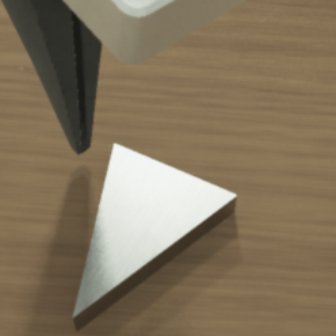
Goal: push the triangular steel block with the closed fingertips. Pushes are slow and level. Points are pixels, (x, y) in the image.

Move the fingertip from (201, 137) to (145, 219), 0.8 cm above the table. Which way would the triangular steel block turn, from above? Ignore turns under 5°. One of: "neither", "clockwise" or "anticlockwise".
neither
